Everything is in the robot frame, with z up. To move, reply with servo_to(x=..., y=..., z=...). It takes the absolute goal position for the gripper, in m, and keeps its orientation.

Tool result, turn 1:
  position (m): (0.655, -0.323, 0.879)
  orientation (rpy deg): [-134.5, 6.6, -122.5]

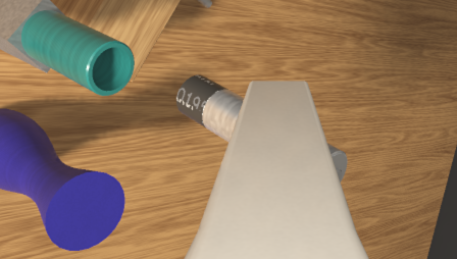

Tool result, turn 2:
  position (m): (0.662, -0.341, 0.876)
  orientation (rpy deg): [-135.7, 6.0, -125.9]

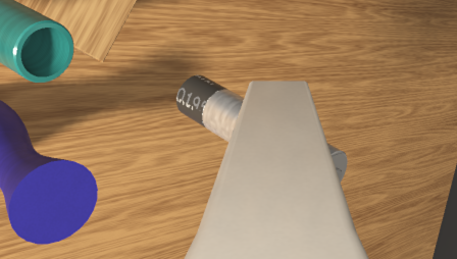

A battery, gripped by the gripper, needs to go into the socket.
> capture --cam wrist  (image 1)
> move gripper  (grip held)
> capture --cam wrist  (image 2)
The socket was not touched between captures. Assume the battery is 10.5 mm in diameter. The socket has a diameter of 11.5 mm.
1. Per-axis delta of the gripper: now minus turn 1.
(0.007, -0.018, -0.003)
